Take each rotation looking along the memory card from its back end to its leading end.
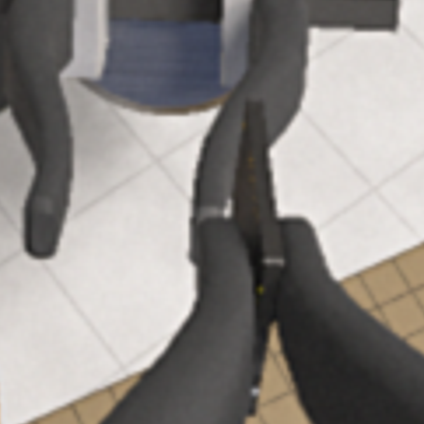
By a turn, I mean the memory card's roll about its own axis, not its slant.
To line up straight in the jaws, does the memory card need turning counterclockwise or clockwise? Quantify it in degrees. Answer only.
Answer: 4.9° counterclockwise
